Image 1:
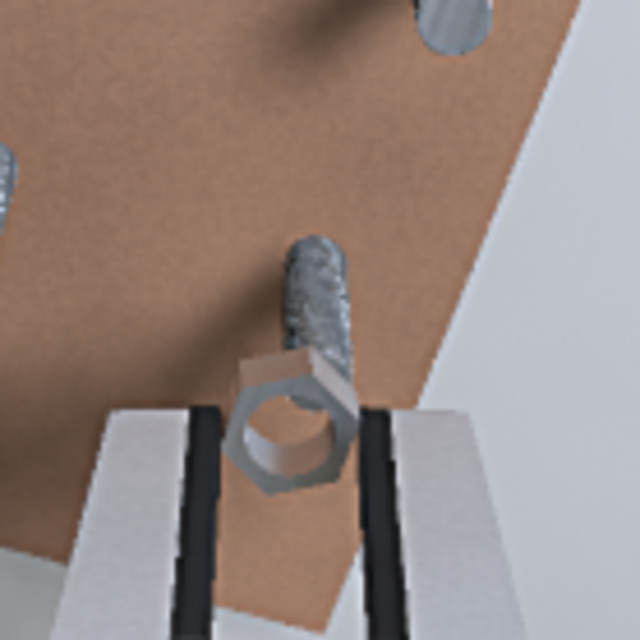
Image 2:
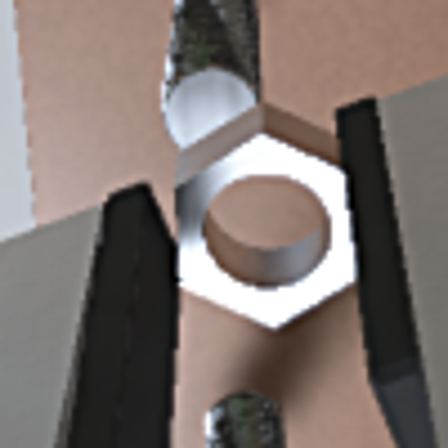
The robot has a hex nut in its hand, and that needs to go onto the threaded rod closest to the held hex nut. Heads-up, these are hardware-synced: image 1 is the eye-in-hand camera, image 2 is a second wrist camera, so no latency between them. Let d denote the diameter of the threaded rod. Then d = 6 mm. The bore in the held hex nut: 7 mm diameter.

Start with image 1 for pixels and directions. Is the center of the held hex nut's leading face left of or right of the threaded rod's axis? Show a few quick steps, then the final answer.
Leading end at (287, 405), threaded rod at (317, 382)
Gap along the axis ≈ 8.5 mm
Pushed straight on, it lands at (287, 355)
Its miss has a component of 29.7 px left
Scale that way ≈ 12.1 px/mm
Offset = 29.7 / 12.1 = 2.5 mm
Final answer: Left
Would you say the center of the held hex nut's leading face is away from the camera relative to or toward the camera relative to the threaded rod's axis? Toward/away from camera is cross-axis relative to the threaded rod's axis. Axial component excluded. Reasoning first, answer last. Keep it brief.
Image 1: leading end at (287, 405), threaded rod at (317, 382)
Image 2: leading end at (268, 191), threaded rod at (211, 113)
Let g be the gap along the axis, d the offset away from image 1's camera, and s the offset to the right in image 1
s ≈ -2.5 mm
In image 1 it looks 1.7 mm out along the axis: 0.48 g + 0.88 d + 0.01 s = 1.7
In image 2 it looks 4.1 mm out along the axis: 0.34 g - 0.85 d + 0.39 s = 4.1
Solving: g = 8.4 mm, d = -2.6 mm
Final answer: Toward
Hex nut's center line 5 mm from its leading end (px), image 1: (290, 435)
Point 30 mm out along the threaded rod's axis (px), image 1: (322, 586)
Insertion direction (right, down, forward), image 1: [0.03, -0.46, 0.89]
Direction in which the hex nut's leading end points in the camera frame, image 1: [-0.01, -0.43, 0.90]
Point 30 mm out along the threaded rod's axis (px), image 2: (202, 341)
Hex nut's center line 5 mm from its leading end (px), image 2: (268, 231)
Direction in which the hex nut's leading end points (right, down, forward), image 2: [-0.01, -0.31, 0.95]
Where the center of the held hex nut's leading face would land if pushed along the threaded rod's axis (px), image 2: (267, 137)
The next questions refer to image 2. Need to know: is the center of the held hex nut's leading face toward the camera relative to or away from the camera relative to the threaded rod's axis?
Away
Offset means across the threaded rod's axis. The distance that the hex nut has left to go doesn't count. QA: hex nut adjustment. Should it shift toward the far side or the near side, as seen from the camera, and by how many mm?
Near side, 1.5 mm
